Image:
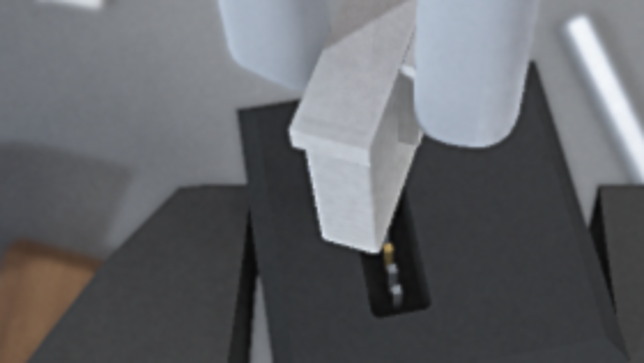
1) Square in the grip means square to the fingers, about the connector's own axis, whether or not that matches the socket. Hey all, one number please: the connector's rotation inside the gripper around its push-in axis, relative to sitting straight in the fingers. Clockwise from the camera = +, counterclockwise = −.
-4°

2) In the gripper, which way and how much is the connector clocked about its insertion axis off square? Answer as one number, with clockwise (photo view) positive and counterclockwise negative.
-4°

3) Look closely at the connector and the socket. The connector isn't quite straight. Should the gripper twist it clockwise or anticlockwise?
anticlockwise
